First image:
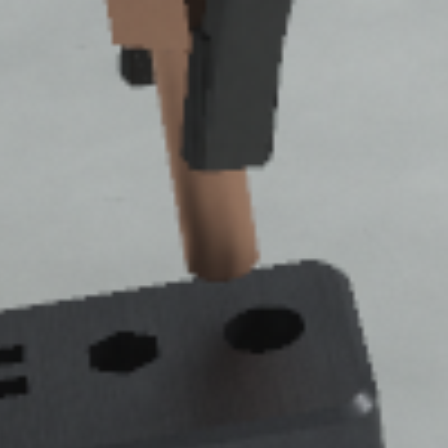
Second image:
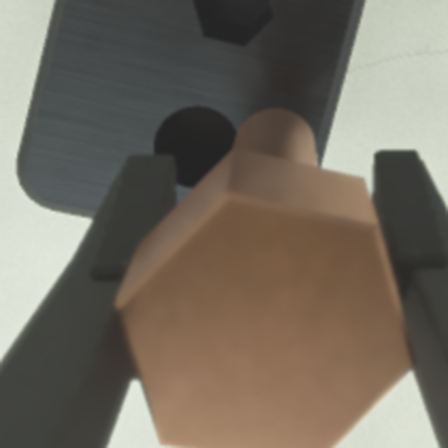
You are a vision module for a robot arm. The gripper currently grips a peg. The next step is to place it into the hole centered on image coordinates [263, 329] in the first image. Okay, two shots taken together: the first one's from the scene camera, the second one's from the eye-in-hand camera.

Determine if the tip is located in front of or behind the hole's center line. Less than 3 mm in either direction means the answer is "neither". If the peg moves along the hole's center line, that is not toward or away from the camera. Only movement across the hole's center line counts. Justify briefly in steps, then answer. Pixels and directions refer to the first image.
The first image: tip at (222, 263), hole at (263, 329)
The second image: tip at (274, 146), hole at (196, 147)
Let g be the gap along the axis, d the offset away from the first image's camera, and s the offset to the right in the first image
s ≈ -4.9 mm
In the first image it looks 11.1 mm out along the axis: 0.83 g + 0.56 d = 11.1
In the second image it looks 10.7 mm across the axis (right is positive): 1.0 d + 0.03 s = 10.7
Solving: g = 6.1 mm, d = 10.8 mm
=> behind

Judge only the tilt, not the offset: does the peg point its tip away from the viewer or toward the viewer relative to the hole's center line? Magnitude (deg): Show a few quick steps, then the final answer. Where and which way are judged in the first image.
If it were straight, the peg would be seen about 57° from end-on
It's seen about 57° from end-on
Its back end leans 57 - 57 = 0°
=> 0 degrees

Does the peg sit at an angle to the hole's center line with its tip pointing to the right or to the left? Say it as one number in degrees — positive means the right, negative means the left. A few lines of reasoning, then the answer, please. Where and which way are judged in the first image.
Tip at (222, 263)
30 mm back along its center line: (197, 101)
If it were straight, that would be at (198, 101)
The difference has a component of 0.9 px to the left
At about 6.52 px/mm, that's 0.9 / 6.52 = 0.1 mm
Its back end leans asin(0.1 / 30) = 0° that way
=> 0

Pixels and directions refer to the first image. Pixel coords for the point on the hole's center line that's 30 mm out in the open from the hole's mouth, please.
(240, 167)

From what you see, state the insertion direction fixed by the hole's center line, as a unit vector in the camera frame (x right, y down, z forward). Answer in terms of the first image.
[0.13, 0.82, 0.56]

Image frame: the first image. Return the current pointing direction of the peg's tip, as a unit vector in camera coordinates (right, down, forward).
[0.14, 0.81, 0.56]

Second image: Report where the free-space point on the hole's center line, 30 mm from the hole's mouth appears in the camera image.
(174, 215)

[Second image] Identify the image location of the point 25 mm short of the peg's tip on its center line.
(273, 201)

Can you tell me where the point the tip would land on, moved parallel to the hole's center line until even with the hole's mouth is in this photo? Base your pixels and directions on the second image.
(275, 135)

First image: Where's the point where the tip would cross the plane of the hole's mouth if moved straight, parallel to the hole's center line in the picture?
(227, 295)
